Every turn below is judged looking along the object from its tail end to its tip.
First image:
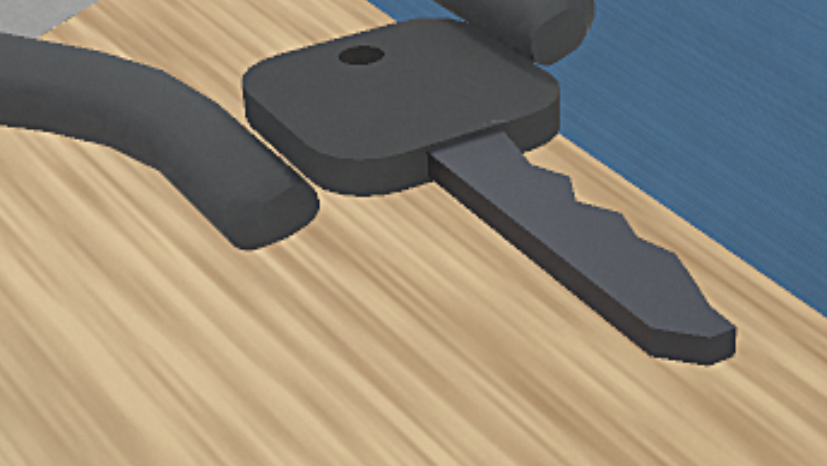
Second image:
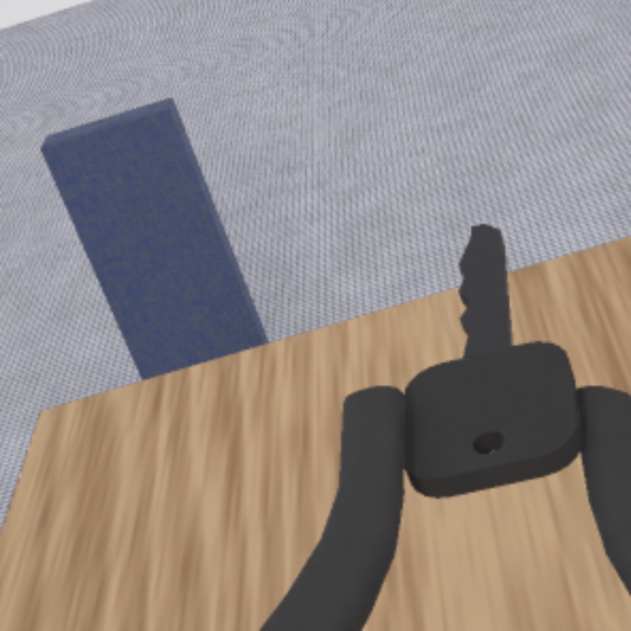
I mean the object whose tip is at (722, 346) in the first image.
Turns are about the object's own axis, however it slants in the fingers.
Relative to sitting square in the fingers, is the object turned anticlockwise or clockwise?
Anticlockwise
